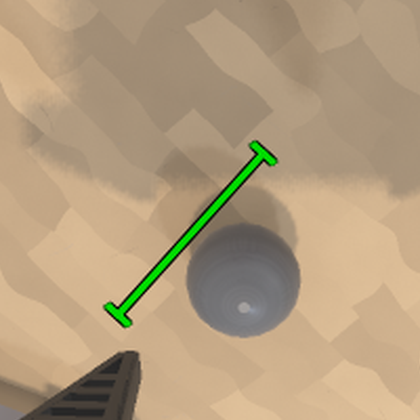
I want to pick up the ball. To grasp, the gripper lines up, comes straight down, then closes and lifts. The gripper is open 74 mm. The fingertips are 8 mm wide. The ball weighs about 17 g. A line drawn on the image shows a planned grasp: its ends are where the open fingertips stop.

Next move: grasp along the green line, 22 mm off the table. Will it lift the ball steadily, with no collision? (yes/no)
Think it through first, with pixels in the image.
Open fingertips: (118, 314) and (263, 153)
Way in: clear.
Between the pads: nothing. They close 2 mm to the side of it.
Answer: no
